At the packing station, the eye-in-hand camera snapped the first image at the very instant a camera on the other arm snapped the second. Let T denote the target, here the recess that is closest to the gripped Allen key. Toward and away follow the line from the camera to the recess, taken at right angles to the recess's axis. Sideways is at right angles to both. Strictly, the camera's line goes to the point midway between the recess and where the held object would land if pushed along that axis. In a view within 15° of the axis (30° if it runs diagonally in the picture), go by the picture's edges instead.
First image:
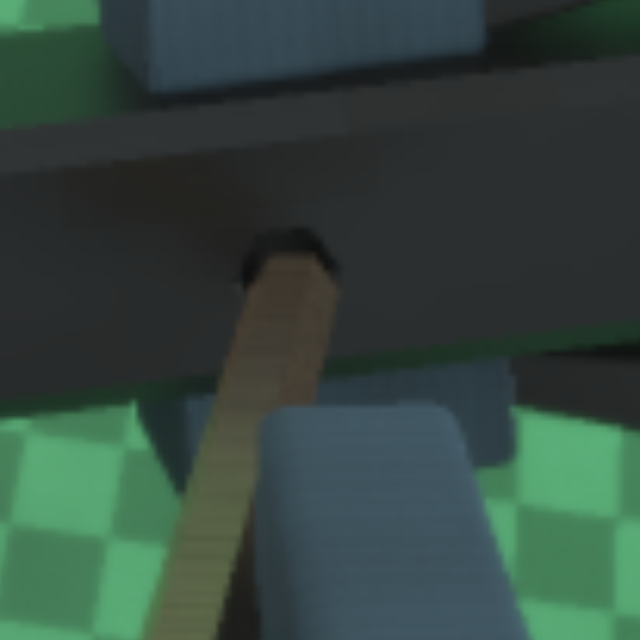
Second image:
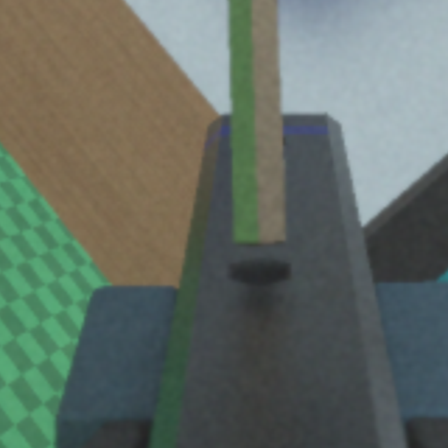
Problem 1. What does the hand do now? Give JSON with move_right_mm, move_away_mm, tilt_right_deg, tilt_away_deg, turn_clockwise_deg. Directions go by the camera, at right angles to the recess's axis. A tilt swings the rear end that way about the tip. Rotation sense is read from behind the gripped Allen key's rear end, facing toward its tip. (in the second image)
{"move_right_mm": -0.1, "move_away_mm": 0.0, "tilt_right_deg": 1, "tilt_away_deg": -16, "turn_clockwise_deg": -2}
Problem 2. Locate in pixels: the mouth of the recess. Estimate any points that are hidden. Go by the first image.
(287, 277)
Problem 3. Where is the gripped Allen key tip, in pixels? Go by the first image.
(294, 289)
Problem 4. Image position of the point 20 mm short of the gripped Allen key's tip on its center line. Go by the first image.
(259, 417)
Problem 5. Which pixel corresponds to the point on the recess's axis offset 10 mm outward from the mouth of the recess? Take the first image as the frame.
(314, 328)
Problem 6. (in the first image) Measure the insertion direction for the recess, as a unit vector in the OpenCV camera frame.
[-0.11, -0.12, 0.99]
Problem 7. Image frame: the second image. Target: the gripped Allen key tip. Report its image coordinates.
(260, 243)
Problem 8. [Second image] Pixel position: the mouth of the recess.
(259, 271)
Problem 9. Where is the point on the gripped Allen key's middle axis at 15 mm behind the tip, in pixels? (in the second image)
(255, 92)
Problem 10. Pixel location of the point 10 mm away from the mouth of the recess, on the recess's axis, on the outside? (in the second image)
(258, 175)
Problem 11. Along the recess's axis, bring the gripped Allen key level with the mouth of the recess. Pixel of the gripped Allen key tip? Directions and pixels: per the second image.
(260, 271)
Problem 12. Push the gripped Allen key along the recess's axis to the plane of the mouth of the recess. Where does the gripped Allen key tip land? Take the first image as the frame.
(286, 275)
